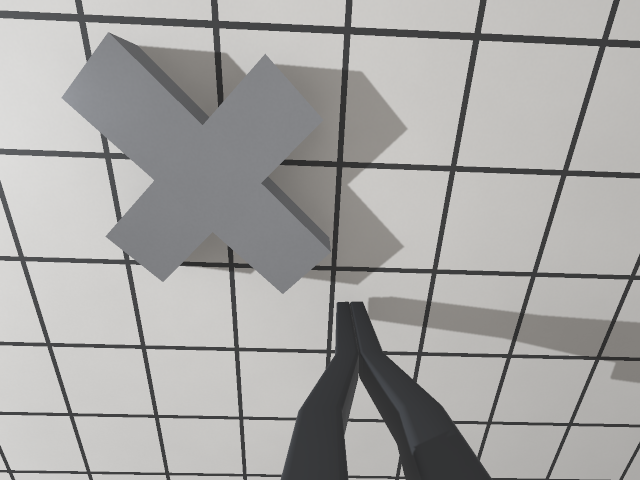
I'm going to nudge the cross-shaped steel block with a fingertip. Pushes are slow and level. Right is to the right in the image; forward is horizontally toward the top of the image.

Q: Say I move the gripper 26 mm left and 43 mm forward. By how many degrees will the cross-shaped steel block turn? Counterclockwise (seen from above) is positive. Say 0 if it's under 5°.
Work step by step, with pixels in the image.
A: The push goes from (349, 313) to (273, 197).
In the image, it goes mostly up.
The center of mass is at (215, 178).
The push's line passes right of the center of mass.
Pushing up, right of the center of mass, turns it counterclockwise.
Answer: 13
